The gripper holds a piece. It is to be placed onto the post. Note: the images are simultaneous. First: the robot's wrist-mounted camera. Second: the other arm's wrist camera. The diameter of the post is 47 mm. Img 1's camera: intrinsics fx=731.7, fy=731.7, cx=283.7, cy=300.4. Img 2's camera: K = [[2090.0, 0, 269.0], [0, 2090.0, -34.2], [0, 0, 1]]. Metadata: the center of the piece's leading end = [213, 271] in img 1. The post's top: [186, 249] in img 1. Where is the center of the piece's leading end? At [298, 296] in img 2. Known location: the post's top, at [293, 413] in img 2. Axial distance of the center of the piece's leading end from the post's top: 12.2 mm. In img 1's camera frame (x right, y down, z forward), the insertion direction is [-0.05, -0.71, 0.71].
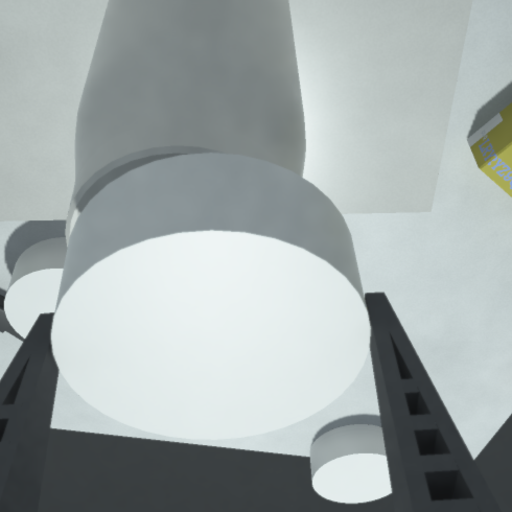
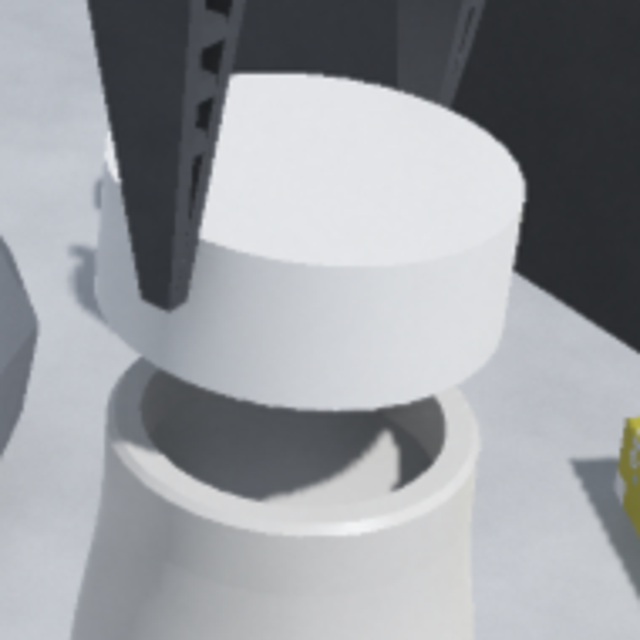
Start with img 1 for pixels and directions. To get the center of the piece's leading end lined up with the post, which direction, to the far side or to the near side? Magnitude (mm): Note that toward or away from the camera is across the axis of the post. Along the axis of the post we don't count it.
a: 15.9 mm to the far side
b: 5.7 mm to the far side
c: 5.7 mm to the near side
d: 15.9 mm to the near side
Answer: b
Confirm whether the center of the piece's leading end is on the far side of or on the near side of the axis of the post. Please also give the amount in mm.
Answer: 5.7 mm to the near side
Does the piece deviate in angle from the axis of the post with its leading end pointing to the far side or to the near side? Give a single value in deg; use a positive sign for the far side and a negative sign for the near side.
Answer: -1
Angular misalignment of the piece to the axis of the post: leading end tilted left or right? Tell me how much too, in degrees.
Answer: 1° left
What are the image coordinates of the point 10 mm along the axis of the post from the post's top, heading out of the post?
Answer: [183, 283]
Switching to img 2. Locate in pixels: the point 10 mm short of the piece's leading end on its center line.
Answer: [307, 226]
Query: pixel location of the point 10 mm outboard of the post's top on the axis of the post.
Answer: [299, 344]
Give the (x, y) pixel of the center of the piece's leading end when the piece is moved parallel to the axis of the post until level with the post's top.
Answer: [291, 378]
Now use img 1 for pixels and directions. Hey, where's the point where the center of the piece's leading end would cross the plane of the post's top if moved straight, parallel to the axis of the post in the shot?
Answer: [214, 228]
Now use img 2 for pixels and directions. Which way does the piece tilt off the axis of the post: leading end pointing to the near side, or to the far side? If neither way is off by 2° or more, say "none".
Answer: none
